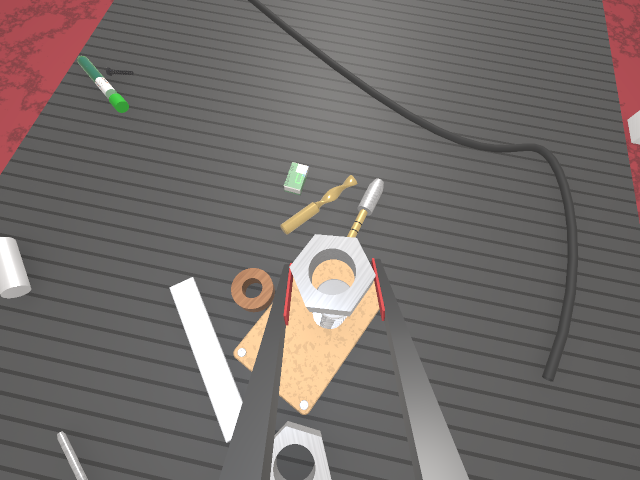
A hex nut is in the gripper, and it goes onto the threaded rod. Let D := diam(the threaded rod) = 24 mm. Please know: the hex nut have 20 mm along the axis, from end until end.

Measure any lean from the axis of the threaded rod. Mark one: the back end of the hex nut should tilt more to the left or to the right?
right
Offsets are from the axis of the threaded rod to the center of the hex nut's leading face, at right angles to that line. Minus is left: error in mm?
-1 mm
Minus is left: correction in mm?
1 mm
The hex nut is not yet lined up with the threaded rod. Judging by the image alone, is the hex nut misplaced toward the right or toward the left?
Toward the left
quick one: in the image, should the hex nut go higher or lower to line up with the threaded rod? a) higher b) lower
b
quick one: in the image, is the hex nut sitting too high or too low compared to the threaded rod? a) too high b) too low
a
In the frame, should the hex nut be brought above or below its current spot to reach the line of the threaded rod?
Below
